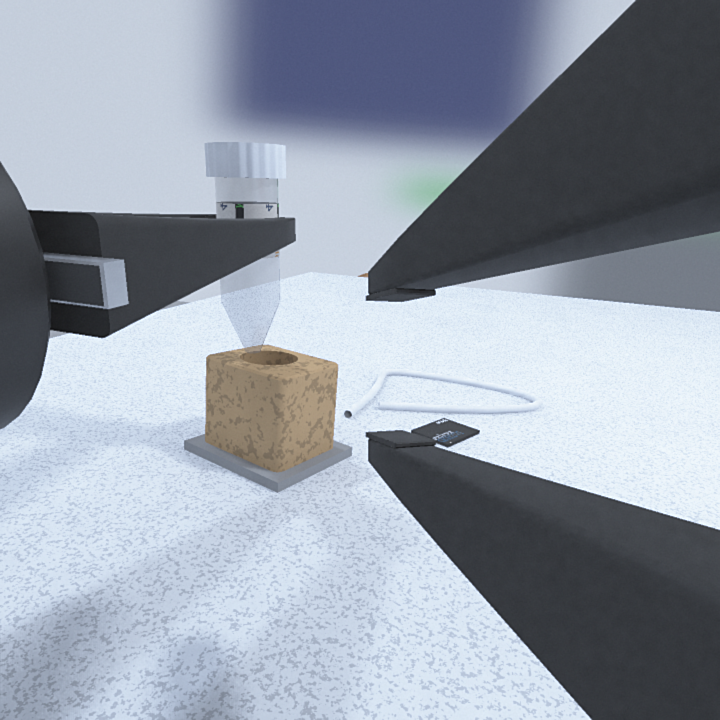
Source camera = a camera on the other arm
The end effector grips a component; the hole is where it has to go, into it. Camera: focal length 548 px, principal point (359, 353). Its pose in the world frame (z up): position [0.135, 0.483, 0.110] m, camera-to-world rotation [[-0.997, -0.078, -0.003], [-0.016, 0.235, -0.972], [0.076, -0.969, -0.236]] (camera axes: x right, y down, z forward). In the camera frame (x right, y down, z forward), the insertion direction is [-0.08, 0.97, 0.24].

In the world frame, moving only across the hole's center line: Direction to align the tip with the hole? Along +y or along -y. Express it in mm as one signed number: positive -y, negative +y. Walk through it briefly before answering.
Move right ≈ 7.3 mm, along [-0.98, -0.18, 0.00]
Move farther from the camera ≈ 6.5 mm, along [0.18, -0.98, 0.00]
y: 7.3 × -0.18 + 6.5 × -0.98 = -7.7 mm
Answer: +7.7
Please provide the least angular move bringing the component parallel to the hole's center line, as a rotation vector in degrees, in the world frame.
[4, -3, 0]
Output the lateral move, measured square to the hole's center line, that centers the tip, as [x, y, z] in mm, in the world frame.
[-6.0, -7.7, 0.0]
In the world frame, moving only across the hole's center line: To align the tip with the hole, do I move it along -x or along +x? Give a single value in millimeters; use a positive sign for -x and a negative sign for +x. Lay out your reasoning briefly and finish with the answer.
Move right ≈ 7.3 mm, along [-0.98, -0.18, 0.00]
Move farther from the camera ≈ 6.5 mm, along [0.18, -0.98, 0.00]
x: 7.3 × -0.98 + 6.5 × 0.18 = -6.0 mm
Answer: +6.0
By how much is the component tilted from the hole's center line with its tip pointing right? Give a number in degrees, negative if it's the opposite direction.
+4
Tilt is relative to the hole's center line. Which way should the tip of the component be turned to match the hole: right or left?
Left
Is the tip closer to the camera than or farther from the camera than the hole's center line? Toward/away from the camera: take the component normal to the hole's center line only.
closer
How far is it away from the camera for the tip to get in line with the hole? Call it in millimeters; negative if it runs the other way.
+6.5
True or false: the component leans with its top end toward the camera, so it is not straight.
True
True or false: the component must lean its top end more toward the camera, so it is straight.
False
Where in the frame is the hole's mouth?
(269, 357)
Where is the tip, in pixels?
(253, 351)
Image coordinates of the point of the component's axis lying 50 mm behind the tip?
(248, 236)
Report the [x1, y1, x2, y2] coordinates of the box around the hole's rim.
[239, 350, 298, 365]
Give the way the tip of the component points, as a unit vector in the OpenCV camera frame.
[-0.02, 0.95, 0.30]
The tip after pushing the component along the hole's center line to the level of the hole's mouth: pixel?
(252, 360)
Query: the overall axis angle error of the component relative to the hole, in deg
5°
